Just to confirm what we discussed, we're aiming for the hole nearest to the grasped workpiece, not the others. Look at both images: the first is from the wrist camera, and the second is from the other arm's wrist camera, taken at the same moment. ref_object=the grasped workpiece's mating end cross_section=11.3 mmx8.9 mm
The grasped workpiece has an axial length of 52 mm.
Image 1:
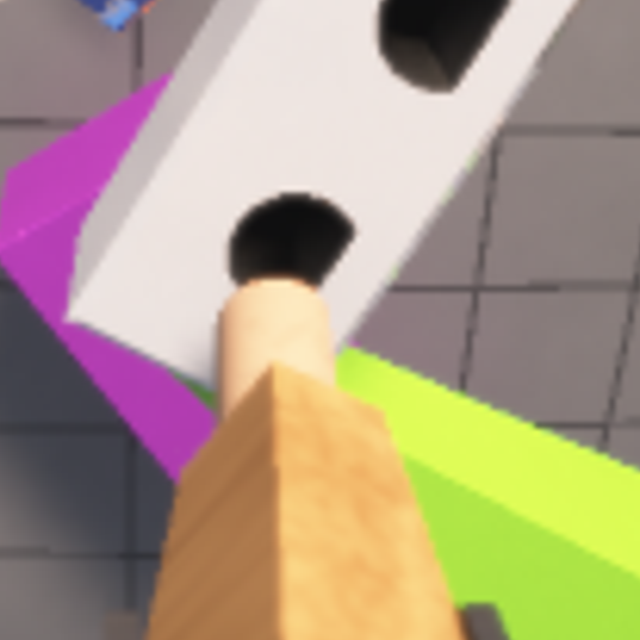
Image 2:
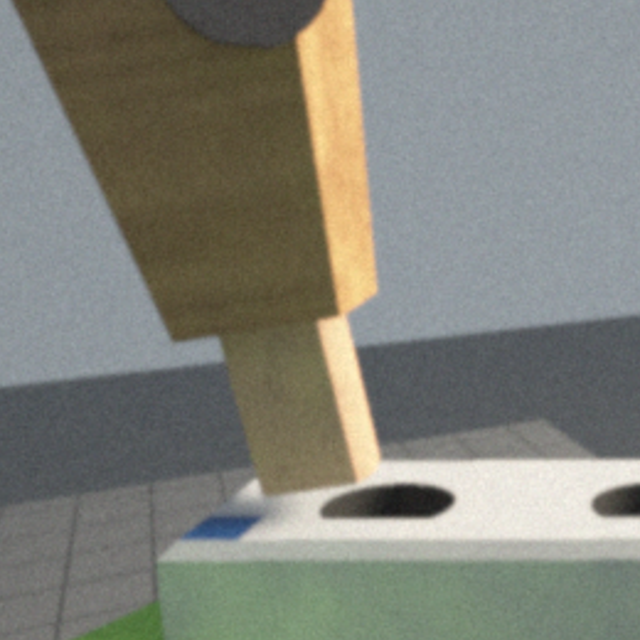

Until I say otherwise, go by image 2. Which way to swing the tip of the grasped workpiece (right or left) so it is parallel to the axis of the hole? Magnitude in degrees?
left, 9°

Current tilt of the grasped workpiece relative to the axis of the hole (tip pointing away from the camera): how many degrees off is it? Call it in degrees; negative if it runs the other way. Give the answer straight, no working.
1

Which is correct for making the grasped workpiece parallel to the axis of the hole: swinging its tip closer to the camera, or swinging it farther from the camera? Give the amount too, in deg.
closer, 1°

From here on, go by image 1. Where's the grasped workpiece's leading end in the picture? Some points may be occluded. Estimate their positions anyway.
x=274, y=323

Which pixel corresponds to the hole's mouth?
x=294, y=255

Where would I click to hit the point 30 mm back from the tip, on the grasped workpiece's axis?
x=285, y=556

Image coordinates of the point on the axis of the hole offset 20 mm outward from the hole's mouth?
x=309, y=361

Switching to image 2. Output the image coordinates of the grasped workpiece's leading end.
x=322, y=478

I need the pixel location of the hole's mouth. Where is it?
x=388, y=504

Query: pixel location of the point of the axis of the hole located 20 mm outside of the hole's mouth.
x=377, y=305

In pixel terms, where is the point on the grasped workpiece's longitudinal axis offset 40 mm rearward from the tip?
x=213, y=58

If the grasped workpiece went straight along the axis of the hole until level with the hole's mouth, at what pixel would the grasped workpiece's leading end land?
x=324, y=508

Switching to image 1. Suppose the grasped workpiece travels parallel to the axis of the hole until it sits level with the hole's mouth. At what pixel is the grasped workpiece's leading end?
x=272, y=307

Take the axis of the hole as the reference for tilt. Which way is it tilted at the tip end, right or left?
right

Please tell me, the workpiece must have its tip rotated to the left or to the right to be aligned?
To the left.
